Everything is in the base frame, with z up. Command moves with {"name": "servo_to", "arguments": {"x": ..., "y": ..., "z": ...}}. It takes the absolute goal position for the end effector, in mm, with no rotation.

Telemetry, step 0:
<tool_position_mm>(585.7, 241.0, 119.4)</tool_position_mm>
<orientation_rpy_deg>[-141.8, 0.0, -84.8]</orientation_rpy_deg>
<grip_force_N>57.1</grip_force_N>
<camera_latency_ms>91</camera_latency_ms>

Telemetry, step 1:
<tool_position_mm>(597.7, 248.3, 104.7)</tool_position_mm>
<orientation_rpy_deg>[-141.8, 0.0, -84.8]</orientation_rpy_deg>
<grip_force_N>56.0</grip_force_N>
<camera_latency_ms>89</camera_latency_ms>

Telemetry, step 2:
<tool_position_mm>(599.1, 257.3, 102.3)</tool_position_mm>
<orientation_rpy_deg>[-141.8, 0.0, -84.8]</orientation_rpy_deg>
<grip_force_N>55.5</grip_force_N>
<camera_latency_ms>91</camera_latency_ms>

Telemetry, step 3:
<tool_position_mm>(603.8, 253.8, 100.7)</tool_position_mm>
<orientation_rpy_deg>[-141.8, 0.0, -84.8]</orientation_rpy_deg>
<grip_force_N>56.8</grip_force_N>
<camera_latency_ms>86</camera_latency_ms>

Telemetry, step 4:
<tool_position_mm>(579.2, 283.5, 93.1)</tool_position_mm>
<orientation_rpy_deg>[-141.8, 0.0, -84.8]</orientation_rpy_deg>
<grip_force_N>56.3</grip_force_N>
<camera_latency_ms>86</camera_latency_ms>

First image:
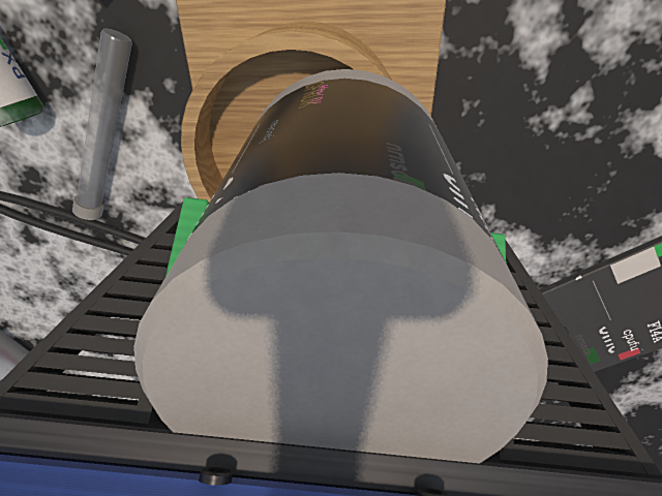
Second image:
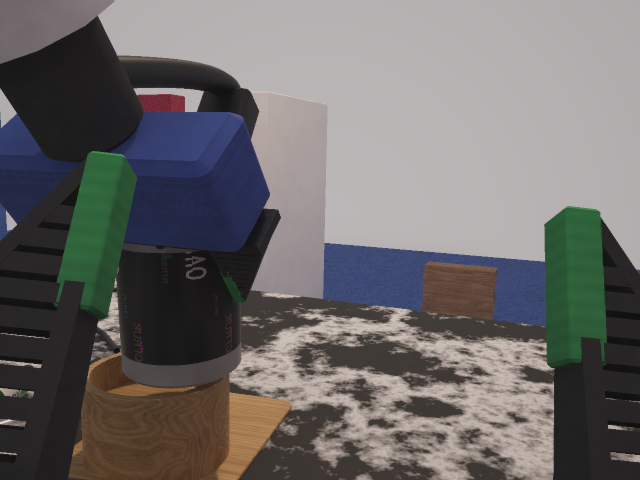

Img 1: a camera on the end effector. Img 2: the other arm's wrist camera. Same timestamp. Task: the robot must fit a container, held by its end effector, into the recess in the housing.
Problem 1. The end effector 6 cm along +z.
{"name": "servo_to", "arguments": {"x": 579.2, "y": 283.5, "z": 153.1}}
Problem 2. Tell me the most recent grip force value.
56.3 N
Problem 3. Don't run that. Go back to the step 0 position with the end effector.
{"name": "servo_to", "arguments": {"x": 585.7, "y": 241.0, "z": 119.4}}
